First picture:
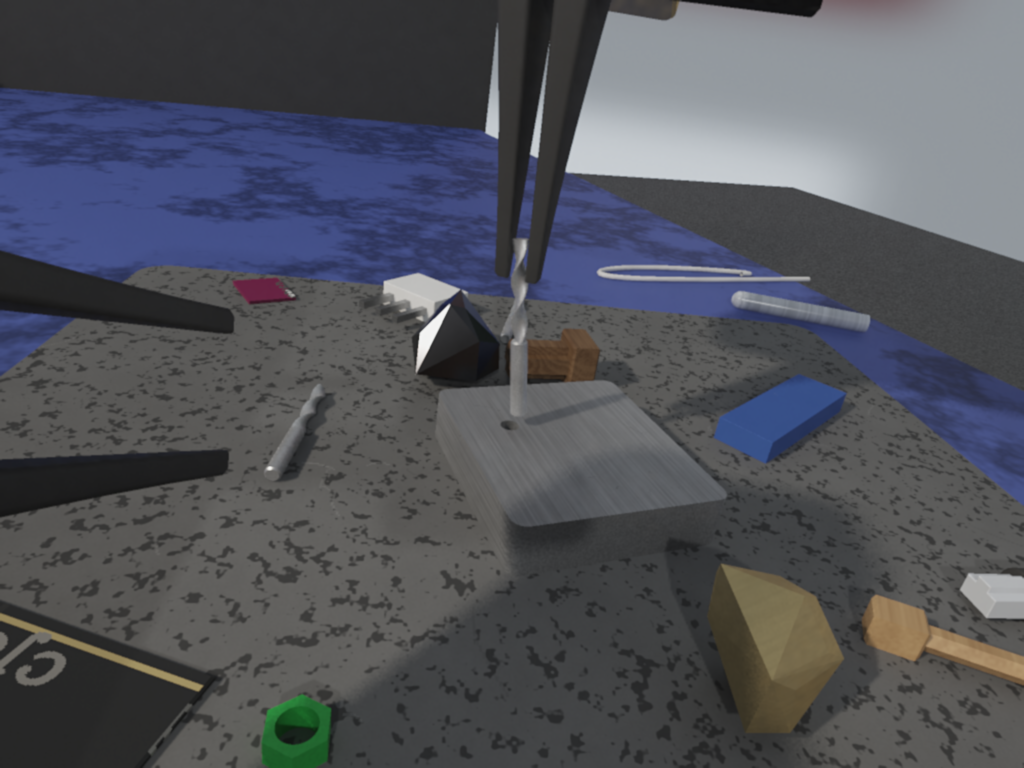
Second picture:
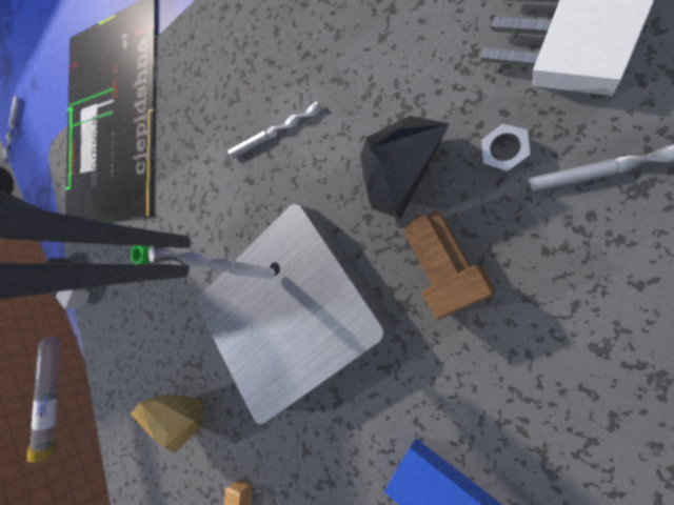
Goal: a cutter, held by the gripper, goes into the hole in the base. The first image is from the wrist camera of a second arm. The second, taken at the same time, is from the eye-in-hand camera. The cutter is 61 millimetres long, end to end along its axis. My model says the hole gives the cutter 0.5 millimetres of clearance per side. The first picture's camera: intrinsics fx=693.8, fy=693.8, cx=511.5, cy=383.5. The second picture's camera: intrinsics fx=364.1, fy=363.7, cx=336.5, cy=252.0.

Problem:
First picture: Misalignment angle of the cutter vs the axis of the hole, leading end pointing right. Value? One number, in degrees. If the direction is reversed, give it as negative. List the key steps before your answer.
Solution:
Leading end at [518, 414]
50 mm back along its center line: [519, 273]
If it were straight, that would be at [539, 275]
The difference has a component of 20.1 px left
At about 3.18 px/mm, that's 20.1 / 3.18 = 6.3 mm
Its rear end leans asin(6.3 / 50) = 7° that way, so its leading end points right
So: +7
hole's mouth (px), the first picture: [509, 425]
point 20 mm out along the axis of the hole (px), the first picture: [517, 373]
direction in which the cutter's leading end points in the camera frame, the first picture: [0.00, 0.90, 0.43]
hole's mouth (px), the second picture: [274, 269]
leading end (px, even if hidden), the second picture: [270, 273]
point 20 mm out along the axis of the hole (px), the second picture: [246, 269]
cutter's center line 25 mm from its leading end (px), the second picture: [232, 267]
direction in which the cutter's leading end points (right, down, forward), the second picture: [0.47, 0.16, 0.87]
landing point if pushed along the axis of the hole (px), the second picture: [276, 273]
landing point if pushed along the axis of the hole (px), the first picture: [516, 425]
